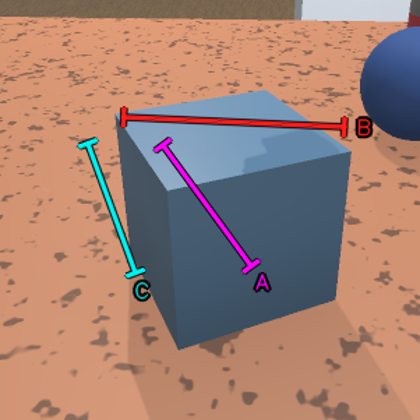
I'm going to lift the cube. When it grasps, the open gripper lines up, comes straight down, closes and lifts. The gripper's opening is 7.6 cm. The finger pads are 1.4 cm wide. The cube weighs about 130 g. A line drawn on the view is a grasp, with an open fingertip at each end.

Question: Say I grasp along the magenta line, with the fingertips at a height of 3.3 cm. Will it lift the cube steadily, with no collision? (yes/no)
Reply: yes
